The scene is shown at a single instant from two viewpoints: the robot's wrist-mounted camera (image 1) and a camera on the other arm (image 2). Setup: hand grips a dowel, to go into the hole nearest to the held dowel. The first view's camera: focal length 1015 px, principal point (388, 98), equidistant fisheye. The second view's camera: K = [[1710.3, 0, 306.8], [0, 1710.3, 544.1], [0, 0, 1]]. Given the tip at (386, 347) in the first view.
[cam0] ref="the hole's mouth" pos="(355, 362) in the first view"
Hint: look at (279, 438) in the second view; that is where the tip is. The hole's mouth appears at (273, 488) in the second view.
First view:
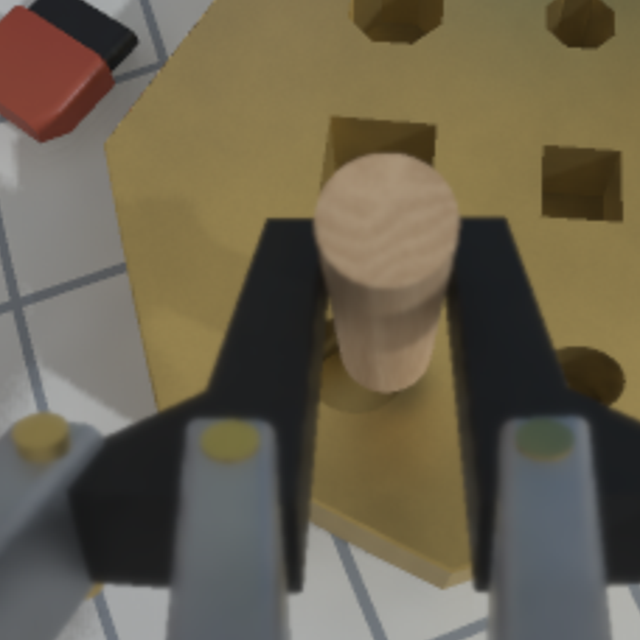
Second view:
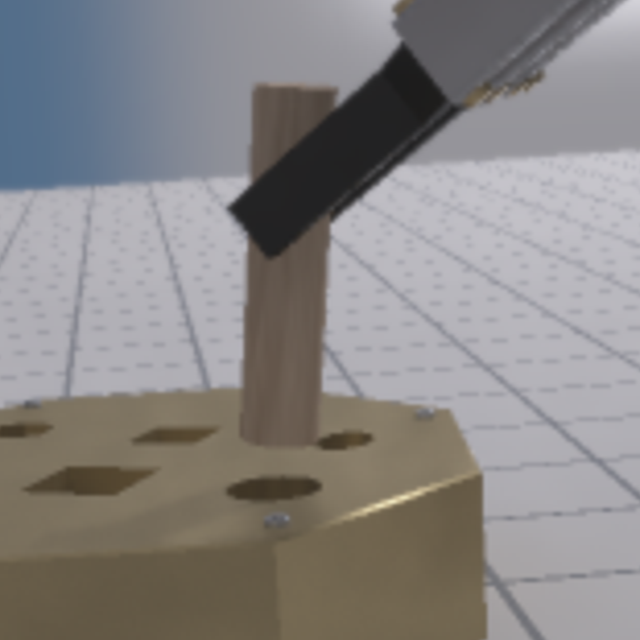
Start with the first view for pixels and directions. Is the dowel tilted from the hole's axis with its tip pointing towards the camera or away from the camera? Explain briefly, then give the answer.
If it were straight, the dowel would be seen about 18° from end-on
It's seen about 12° from end-on
Its upper end leans 18 - 12 = 6° towards the camera, so its tip points away from the camera
Answer: Away

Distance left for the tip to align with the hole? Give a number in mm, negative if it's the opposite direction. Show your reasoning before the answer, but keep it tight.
Tip at (386, 347), hole at (355, 362)
Gap along the axis ≈ 7.6 mm
Pushed straight in, it lands at (386, 362)
Its miss has a component of 30.6 px right
Scale that way ≈ 6.46 px/mm
Offset = 30.6 / 6.46 = 4.7 mm
Answer: 4.7

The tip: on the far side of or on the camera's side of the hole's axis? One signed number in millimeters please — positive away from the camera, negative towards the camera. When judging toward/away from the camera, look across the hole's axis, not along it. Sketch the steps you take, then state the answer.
The first view: tip at (386, 347), hole at (355, 362)
The second view: tip at (279, 438), hole at (273, 488)
Let g be the gap along the axis, d the offset away from the first view's camera, and s the offset to the right in the first view
s ≈ 4.7 mm
In the first view it looks 1.7 mm out along the axis: 0.3 g + 0.95 d - 0.05 s = 1.7
In the second view it looks 8.5 mm out along the axis: 0.97 g + 0.06 d + 0.24 s = 8.5
Solving: g = 7.6 mm, d = -0.4 mm
Answer: -0.4
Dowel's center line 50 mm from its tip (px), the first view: (386, 245)
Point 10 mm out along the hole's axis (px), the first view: (353, 342)
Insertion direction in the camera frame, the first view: [0.00, 0.54, 0.84]
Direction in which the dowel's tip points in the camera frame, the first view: [0.00, 0.44, 0.90]
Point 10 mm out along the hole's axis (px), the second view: (270, 430)
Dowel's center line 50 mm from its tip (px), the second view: (293, 138)
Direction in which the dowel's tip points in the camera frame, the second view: [-0.05, 0.95, 0.31]
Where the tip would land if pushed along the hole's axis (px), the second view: (282, 481)

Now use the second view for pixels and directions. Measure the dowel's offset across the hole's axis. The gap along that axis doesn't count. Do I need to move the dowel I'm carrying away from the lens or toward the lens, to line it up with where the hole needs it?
I need to move it toward the lens.

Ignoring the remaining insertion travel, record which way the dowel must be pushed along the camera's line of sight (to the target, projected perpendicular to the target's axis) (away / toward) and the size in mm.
Toward, 4.5 mm
